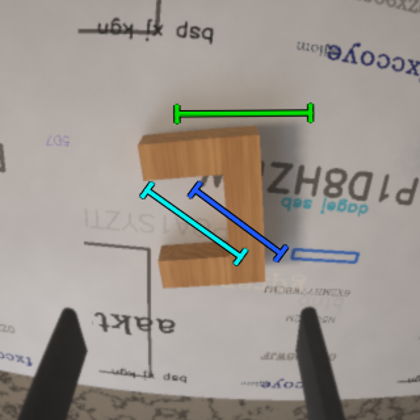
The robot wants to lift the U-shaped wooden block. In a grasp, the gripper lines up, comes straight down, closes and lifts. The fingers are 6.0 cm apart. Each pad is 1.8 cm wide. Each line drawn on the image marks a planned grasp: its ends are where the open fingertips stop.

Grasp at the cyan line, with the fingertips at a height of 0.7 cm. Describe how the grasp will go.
A finger hits the U-shaped wooden block on the way in.
